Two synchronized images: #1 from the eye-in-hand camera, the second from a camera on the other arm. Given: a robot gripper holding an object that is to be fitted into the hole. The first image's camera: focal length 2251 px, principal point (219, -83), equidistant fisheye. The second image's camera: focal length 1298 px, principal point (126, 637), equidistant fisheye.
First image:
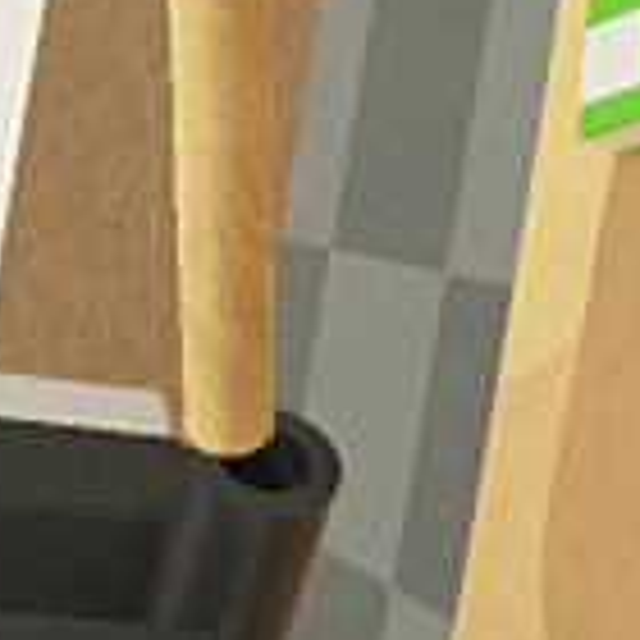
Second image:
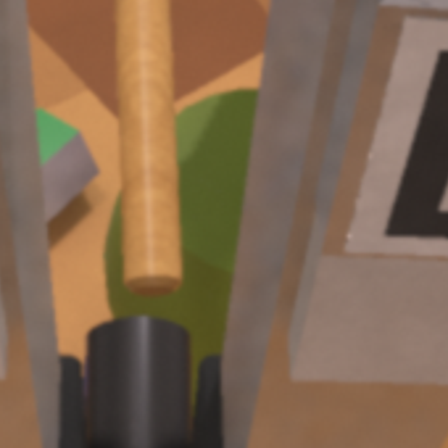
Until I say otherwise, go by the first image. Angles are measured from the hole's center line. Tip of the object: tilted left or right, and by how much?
Right by 12°

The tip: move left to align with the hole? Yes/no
no

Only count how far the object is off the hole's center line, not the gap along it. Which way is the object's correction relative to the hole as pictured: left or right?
Right

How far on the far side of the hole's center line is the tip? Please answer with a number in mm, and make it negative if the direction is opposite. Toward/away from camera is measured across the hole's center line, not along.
-2

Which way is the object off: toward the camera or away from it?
Toward the camera, 2 mm.

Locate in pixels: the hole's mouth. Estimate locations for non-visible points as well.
(265, 459)

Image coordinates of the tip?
(229, 433)

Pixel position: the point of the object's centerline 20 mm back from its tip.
(224, 187)

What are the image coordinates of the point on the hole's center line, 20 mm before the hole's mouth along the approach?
(332, 228)

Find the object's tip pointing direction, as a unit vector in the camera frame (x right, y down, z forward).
[0.02, 0.86, 0.51]

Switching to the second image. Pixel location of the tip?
(153, 291)

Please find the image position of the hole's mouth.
(138, 339)

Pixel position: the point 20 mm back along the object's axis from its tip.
(146, 102)

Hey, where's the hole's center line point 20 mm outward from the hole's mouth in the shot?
(137, 168)

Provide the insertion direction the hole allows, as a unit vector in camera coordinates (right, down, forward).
[0.00, 0.98, -0.20]

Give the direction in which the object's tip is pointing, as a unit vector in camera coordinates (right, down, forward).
[0.03, 1.00, 0.00]

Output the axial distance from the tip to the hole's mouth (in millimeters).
4 mm

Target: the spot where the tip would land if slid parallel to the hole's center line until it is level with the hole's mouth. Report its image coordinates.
(153, 324)

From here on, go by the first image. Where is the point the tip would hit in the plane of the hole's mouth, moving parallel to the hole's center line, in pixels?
(218, 473)
